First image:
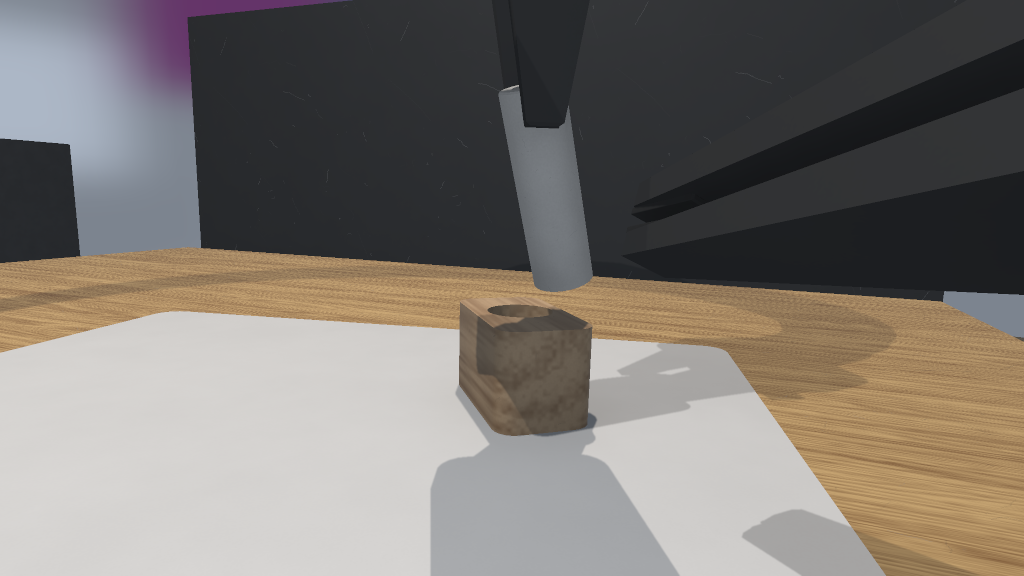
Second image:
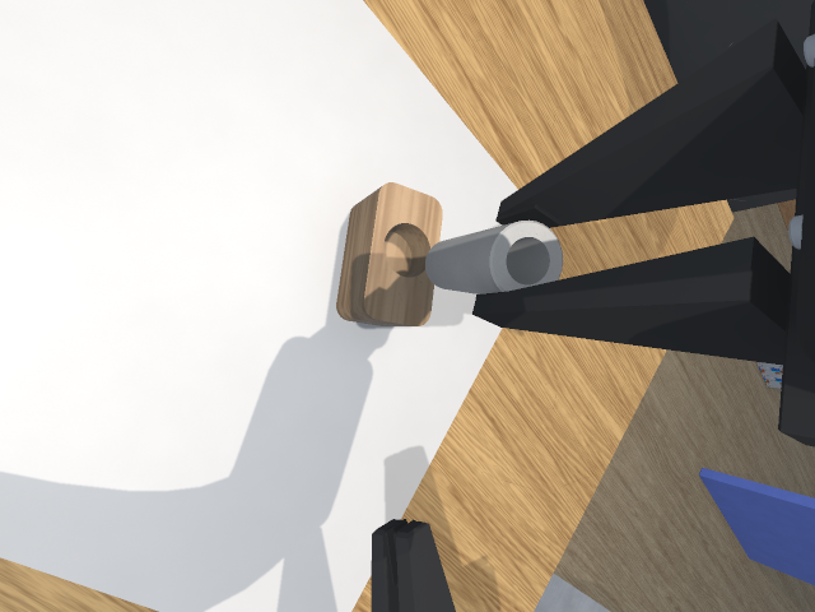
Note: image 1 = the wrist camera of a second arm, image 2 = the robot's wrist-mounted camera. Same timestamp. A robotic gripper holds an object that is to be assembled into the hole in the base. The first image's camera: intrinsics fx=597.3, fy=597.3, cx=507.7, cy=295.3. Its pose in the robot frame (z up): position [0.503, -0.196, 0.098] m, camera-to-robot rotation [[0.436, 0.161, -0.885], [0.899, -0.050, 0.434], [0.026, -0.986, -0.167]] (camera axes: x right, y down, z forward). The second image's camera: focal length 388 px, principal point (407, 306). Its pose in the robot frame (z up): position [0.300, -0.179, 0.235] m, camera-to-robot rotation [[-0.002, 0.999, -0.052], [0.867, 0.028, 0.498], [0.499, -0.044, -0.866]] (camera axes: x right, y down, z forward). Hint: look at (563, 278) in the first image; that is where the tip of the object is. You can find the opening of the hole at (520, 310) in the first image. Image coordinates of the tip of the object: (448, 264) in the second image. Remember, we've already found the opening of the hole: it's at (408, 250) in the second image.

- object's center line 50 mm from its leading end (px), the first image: (545, 174)
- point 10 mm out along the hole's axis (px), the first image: (520, 289)
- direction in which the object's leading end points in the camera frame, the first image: [0.19, 0.89, 0.41]
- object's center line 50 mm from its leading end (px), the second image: (484, 263)
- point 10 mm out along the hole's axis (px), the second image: (417, 247)
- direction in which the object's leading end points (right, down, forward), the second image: [-0.21, -0.09, 0.97]
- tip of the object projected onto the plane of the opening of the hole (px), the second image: (433, 268)
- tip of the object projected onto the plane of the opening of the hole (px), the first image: (561, 312)
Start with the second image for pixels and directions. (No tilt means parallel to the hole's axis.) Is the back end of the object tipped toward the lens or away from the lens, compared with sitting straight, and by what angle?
Toward the lens, 19°
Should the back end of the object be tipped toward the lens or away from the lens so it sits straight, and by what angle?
Away from the lens, 19°
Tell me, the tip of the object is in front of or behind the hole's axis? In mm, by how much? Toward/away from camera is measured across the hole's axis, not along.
behind, 14 mm
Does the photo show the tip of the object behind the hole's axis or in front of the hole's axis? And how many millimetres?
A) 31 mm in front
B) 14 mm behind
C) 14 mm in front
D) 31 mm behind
B
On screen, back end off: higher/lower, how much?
Lower, 2°
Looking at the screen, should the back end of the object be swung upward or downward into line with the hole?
upward
